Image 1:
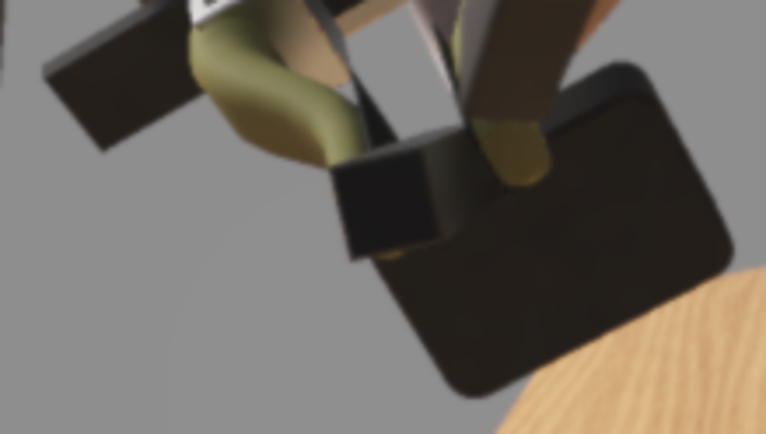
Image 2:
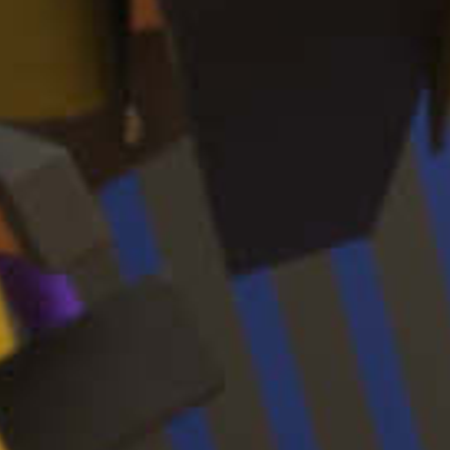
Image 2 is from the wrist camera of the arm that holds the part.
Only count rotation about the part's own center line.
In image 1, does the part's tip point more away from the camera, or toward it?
toward
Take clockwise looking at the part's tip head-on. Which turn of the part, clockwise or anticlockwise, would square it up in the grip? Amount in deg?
anticlockwise, 16 deg
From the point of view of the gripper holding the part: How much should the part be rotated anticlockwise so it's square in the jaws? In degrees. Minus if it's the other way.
-16
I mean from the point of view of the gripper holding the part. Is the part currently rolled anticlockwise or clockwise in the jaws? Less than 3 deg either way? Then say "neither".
anticlockwise
